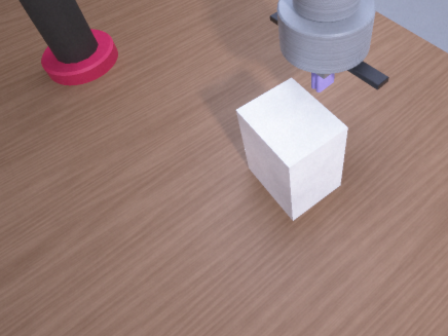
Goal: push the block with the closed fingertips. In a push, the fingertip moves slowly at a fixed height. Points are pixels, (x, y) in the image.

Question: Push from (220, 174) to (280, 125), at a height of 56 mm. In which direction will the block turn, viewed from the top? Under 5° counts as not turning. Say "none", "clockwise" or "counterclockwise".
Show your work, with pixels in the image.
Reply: In the image, it goes mostly right.
The center of mass is at (292, 150). Projected to the push's height, it's at (291, 144).
The push's line passes above the center of mass.
Pushing right, above the center of mass, turns it clockwise.
Answer: clockwise
